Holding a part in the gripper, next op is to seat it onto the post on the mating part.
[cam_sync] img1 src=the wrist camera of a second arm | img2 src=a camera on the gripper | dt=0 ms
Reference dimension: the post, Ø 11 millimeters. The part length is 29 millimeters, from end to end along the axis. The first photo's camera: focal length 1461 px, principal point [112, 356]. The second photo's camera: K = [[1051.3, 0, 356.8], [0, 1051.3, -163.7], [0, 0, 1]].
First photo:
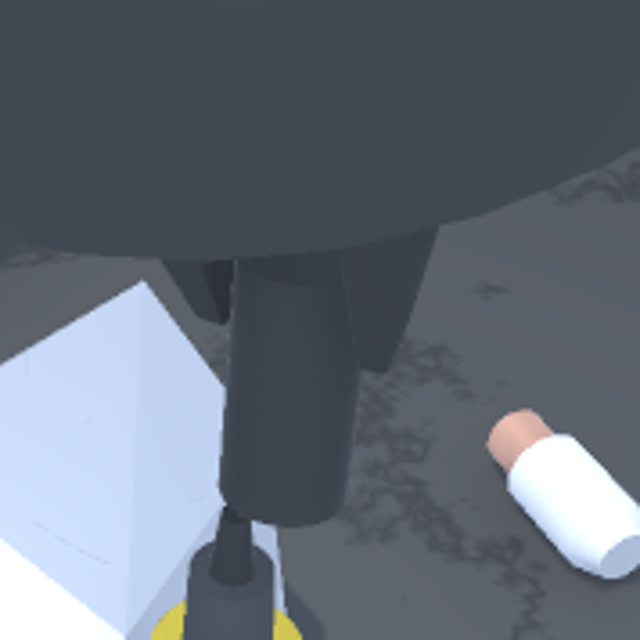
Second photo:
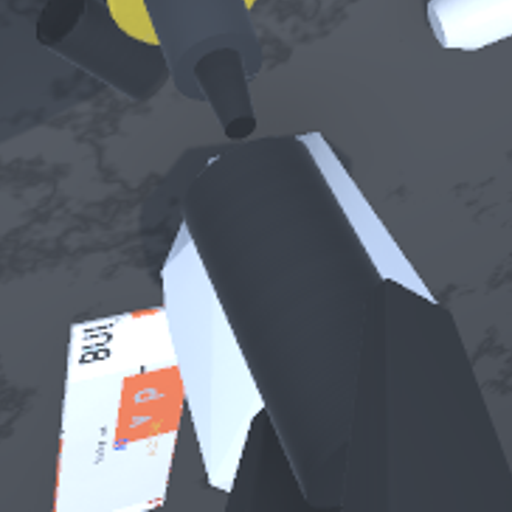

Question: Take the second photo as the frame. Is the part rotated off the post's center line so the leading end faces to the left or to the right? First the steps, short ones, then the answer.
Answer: Leading end at [246, 183]
20 mm back along its center line: [335, 360]
If it were straight, that would be at [310, 364]
The difference has a component of 25.1 px to the right
At about 11.65 px/mm, that's 25.1 / 11.65 = 2.2 mm
Its tail end leans asin(2.2 / 20) = 6° that way, so its leading end points to the left
Answer: Left
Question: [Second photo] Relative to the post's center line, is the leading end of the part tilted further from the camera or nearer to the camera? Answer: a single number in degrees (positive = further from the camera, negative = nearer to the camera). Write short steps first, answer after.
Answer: If it were straight, the part would be seen about 54° from end-on
It's seen about 58° from end-on
Its tail end leans 58 - 54 = 4° further from the camera, so its leading end points nearer to the camera
Answer: -4
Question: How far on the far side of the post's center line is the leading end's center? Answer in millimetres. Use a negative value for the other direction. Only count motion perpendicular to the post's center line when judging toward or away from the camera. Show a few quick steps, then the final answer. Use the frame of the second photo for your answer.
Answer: The second photo: leading end at [246, 183], post at [240, 127]
The first photo: leading end at [282, 490], post at [235, 513]
Let g be the gap along the axis, d the offset away from the second photo's camera, and s the offset to the right in the second photo
s ≈ -1.3 mm
In the second photo it looks 5.3 mm out along the axis: 0.78 g + 0.63 d = 5.3
In the first photo it looks 4.9 mm across the axis (right is positive): 0.89 d - 0.45 s = 4.9
Solving: g = 2.9 mm, d = 4.8 mm
Answer: +4.8
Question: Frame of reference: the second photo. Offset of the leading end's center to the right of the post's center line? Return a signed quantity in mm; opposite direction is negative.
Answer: -1.3
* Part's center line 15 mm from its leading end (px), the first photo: [294, 372]
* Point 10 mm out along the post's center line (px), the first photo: [240, 444]
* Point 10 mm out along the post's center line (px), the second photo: [270, 207]
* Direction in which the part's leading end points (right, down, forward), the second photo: [-0.47, -0.55, 0.69]
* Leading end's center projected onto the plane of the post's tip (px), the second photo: [238, 161]
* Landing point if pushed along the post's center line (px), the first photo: [280, 510]
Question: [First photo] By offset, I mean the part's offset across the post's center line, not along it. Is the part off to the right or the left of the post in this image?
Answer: The right
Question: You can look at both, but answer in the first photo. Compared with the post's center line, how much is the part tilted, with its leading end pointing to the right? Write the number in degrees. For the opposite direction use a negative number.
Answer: -1
